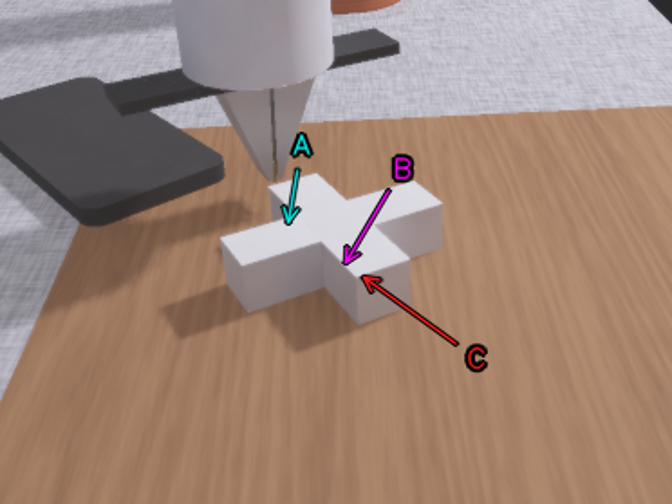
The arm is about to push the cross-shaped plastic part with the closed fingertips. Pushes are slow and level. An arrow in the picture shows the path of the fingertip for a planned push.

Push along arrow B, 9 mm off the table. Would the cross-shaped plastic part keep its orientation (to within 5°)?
No
